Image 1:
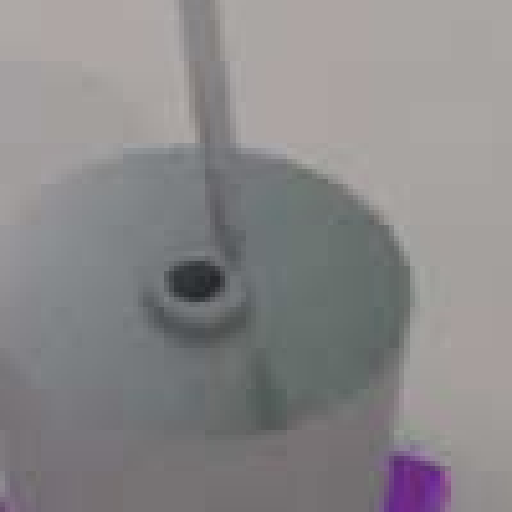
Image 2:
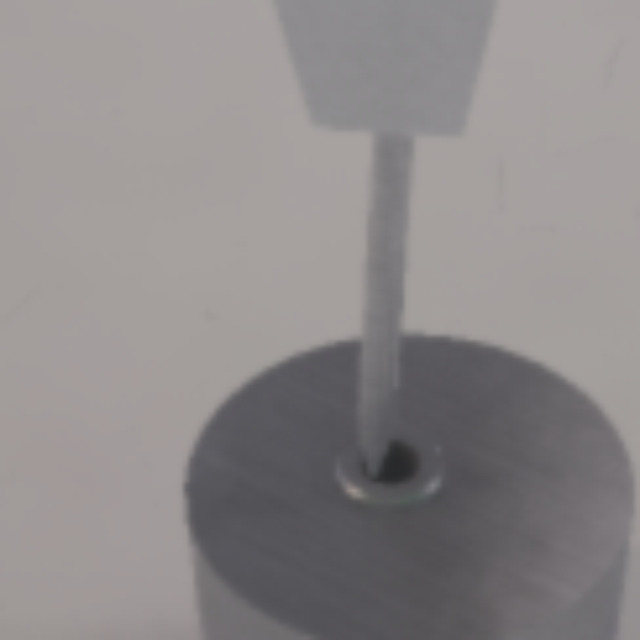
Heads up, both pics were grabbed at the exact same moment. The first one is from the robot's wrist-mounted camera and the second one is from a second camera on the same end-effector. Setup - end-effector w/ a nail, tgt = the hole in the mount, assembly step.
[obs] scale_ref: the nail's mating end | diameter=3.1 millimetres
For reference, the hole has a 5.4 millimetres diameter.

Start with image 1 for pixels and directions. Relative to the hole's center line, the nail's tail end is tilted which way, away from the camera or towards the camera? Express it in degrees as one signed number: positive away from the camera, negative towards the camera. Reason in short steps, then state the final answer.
If it were straight, the nail would be seen about 47° from end-on
It's seen about 49° from end-on
Its tail end leans 49 - 47 = 2° away from the camera, so its tip points towards the camera
Answer: 2
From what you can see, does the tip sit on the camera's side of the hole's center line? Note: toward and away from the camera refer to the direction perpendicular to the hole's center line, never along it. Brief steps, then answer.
Image 1: tip at (236, 274), hole at (196, 280)
Image 2: tip at (372, 475), hole at (390, 462)
Let g be the gap along the axis, d the offset away from image 1's camera, and s the offset to the right in image 1
s ≈ 3.5 mm
In image 1 it looks 0.6 mm out along the axis: 0.72 g + 0.69 d - 0.01 s = 0.6
In image 2 it looks -1.4 mm across the axis (right is positive): 0.98 d - 0.19 s = -1.4
Solving: g = 1.6 mm, d = -0.7 mm
Answer: yes
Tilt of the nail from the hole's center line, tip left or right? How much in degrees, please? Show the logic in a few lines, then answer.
Tip at (236, 274)
20 mm back along its center line: (210, 90)
If it were straight, that would be at (244, 93)
The difference has a component of 34.3 px left
At about 12.42 px/mm, that's 34.3 / 12.42 = 2.8 mm
Its tail end leans asin(2.8 / 20) = 8° that way, so its tip points right
Answer: 8° right
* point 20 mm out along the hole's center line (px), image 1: (200, 103)
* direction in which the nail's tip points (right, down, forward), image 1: [0.12, 0.87, 0.48]
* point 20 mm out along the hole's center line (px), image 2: (389, 280)
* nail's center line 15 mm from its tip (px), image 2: (381, 325)
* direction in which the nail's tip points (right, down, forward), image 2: [-0.07, 0.91, 0.40]
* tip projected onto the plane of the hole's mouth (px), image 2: (372, 489)
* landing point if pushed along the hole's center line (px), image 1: (236, 288)
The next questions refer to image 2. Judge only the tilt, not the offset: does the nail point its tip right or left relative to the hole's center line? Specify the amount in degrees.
3° left
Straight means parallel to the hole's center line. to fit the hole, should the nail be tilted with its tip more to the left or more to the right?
right
